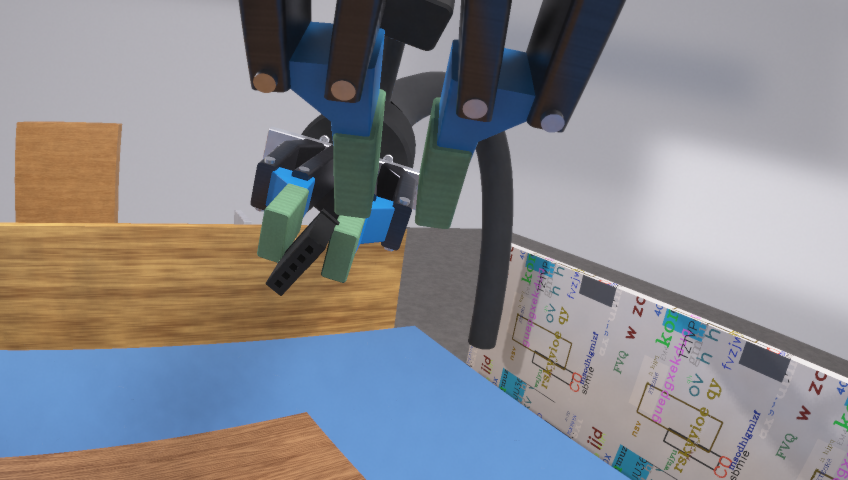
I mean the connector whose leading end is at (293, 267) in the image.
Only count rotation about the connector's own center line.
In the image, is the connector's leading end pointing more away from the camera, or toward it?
toward
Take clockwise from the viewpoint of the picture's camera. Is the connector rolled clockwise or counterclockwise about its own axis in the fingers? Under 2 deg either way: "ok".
clockwise
